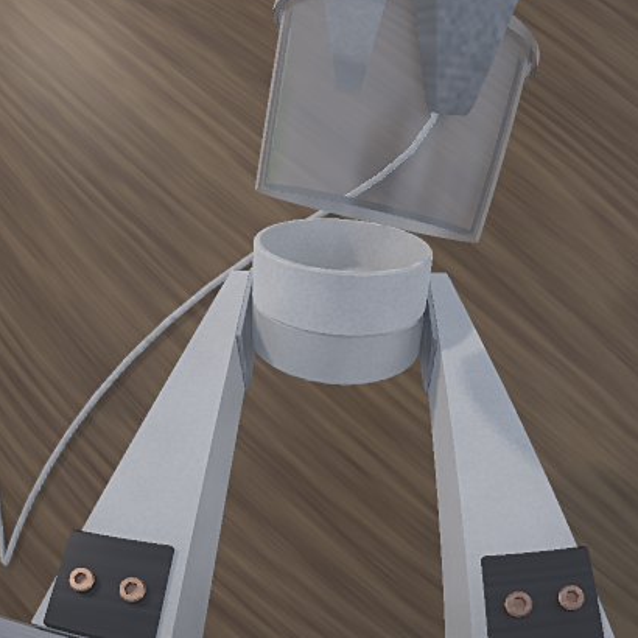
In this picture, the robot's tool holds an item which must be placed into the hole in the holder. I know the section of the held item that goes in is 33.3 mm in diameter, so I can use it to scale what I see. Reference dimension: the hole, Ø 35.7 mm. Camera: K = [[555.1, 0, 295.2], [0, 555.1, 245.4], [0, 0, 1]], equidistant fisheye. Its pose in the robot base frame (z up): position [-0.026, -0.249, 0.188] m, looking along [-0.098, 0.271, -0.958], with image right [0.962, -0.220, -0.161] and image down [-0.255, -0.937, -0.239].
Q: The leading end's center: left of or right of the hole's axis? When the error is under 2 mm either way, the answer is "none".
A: right
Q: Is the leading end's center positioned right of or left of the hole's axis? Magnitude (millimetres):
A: right, 3.6 mm
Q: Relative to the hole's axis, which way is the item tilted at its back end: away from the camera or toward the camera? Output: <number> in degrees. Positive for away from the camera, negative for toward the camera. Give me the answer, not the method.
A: 17
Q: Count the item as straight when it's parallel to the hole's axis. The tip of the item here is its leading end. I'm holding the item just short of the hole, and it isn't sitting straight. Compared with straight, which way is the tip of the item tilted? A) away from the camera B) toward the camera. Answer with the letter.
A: B
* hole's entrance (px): (343, 241)
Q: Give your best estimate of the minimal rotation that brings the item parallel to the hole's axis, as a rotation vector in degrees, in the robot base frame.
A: [15, -10, 6]
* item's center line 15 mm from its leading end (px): (388, 118)
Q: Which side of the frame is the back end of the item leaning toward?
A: Right
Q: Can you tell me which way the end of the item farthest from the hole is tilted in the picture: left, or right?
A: Right
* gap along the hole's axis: 14.8 mm
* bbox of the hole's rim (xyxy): [260, 219, 426, 271]
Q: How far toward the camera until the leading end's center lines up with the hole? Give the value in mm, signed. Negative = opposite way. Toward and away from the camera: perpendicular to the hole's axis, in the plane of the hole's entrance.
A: -34.3
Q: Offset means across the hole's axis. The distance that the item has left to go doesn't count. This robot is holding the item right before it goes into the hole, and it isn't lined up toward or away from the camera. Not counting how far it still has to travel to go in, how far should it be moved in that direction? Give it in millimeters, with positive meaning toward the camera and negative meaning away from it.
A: -34.3 mm
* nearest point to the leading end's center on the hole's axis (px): (348, 173)
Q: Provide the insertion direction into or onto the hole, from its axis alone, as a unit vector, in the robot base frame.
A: [-0.32, -0.80, -0.51]
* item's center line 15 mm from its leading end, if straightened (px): (374, 113)
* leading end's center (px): (366, 216)
